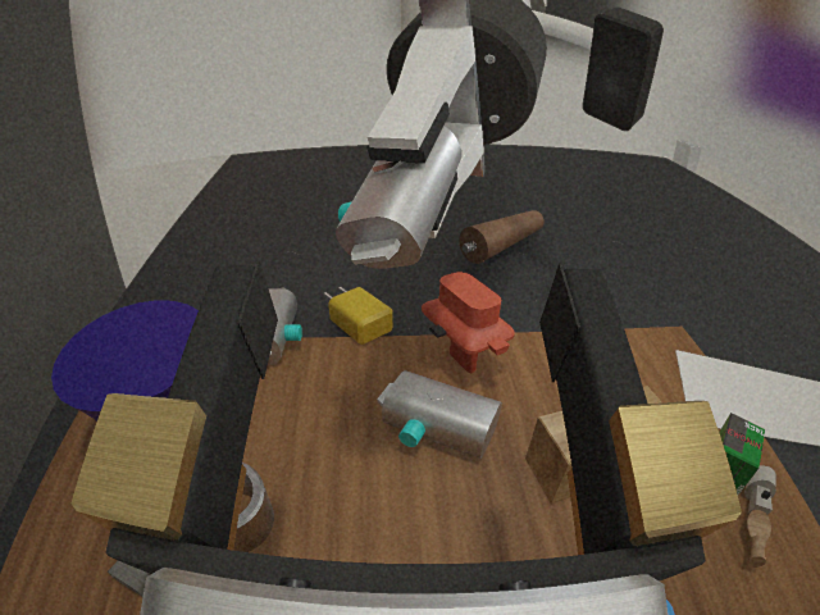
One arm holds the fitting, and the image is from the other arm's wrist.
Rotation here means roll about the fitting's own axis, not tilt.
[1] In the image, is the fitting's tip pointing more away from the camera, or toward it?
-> toward
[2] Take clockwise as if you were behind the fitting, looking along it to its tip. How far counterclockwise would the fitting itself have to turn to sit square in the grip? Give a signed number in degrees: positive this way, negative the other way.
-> 21
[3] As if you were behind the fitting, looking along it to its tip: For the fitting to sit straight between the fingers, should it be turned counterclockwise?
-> yes
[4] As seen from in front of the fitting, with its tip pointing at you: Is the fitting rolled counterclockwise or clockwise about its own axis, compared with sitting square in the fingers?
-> counterclockwise
